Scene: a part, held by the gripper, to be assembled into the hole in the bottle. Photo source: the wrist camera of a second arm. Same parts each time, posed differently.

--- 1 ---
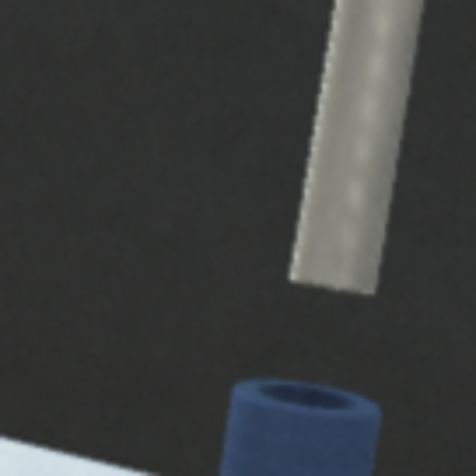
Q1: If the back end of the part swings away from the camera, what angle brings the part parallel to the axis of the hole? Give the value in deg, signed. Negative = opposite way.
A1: -9

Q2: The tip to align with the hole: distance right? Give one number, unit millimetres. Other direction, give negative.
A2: -1

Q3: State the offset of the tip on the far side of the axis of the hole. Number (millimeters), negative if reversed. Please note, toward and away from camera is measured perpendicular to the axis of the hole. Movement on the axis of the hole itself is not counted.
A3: +2

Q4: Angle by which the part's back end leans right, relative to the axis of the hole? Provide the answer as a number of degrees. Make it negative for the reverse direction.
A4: 0

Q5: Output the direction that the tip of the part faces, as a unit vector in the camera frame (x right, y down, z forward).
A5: [-0.16, 0.99, 0.02]

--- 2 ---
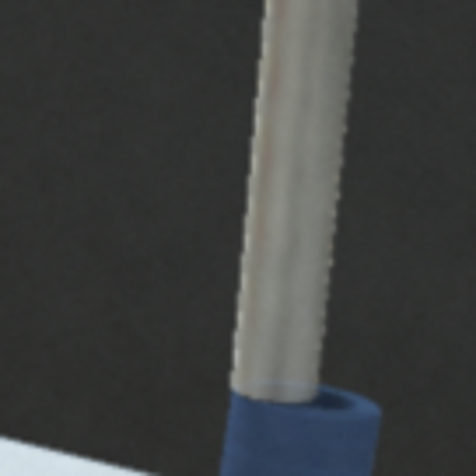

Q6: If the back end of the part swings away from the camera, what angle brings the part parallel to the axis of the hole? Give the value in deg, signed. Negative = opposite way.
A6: +4

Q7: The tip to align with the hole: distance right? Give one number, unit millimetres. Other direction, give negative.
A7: +4

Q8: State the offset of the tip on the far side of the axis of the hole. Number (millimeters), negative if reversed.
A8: -2

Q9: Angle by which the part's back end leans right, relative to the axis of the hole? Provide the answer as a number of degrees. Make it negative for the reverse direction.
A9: -3

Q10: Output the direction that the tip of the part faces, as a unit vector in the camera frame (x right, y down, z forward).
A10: [-0.06, 0.97, 0.24]

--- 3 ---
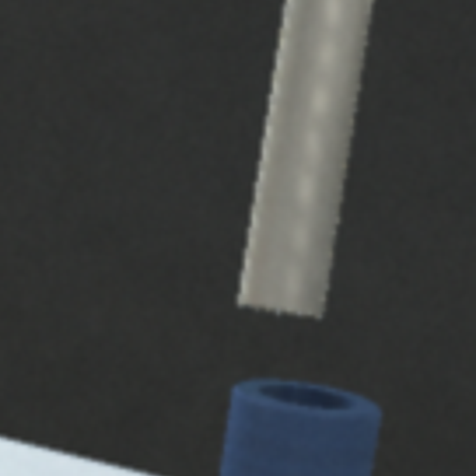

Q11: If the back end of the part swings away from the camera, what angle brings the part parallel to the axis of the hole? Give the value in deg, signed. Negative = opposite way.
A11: -11

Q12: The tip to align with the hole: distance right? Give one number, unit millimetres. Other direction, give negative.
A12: +4

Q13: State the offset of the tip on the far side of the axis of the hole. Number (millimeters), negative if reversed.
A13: 0

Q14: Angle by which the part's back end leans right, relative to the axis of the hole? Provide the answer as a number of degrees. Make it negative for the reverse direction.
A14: 0

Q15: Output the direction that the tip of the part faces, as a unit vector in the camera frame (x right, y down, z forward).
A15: [-0.16, 0.99, -0.01]

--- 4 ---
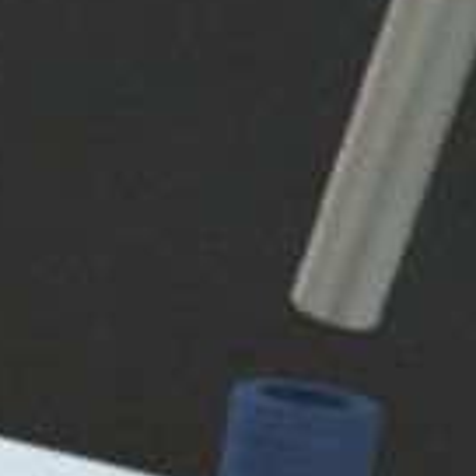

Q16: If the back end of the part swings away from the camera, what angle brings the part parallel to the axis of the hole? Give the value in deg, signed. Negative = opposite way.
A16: +12

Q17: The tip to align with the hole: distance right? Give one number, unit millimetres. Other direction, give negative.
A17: -1

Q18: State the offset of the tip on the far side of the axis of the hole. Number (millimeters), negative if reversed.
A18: -5

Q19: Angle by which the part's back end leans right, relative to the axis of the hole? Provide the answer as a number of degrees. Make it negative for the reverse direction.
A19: +10

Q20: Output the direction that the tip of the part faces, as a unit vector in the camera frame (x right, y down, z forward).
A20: [-0.25, 0.89, 0.39]

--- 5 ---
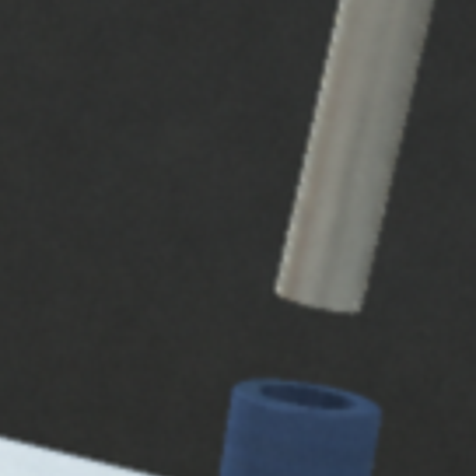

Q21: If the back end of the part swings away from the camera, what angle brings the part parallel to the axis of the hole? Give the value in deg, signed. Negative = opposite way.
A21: +1

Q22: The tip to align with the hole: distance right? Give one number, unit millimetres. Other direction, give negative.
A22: 0

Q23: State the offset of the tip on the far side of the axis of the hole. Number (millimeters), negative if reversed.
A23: -2

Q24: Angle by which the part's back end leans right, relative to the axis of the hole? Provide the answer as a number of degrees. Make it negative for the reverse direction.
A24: +4

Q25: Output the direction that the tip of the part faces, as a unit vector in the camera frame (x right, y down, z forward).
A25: [-0.19, 0.96, 0.21]

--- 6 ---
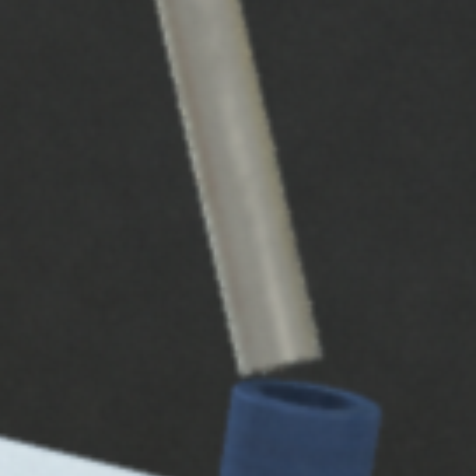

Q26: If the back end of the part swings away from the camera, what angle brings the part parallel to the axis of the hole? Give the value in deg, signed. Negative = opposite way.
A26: -14

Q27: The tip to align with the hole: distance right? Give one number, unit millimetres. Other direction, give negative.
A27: +3

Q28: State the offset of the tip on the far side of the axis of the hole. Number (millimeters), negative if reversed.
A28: +2

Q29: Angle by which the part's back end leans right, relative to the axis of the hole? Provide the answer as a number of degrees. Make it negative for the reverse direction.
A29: -22

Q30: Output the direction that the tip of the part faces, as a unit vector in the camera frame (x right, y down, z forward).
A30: [0.21, 0.97, -0.11]

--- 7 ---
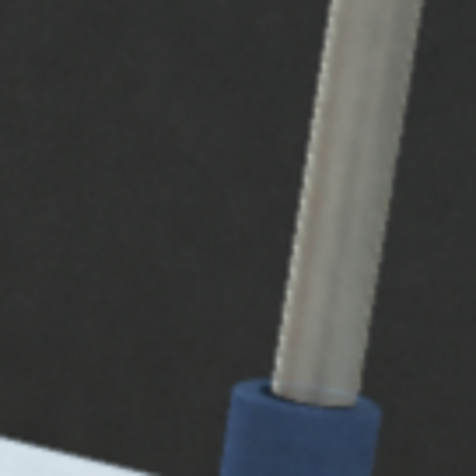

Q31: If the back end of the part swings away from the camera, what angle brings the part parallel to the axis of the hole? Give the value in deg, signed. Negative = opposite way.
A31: 0

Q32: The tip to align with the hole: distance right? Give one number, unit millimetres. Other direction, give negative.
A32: -1

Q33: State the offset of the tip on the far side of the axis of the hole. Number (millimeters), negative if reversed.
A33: 0

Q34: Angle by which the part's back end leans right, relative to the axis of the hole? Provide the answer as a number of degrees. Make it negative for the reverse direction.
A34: 0

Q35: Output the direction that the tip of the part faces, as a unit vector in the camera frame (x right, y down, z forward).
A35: [-0.13, 0.98, 0.18]

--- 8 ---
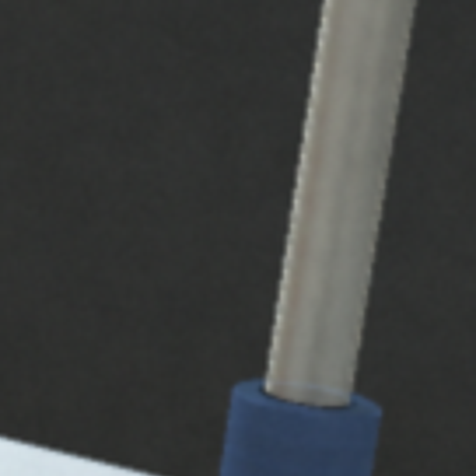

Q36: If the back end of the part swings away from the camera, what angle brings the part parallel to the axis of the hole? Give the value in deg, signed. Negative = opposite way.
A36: 0

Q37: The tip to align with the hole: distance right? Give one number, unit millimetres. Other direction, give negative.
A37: 0

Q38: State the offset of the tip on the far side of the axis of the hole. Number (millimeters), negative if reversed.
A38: 0

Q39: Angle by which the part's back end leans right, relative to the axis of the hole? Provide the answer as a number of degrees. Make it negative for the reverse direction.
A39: 0

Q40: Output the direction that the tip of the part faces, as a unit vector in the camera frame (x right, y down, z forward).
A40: [-0.13, 0.98, 0.18]
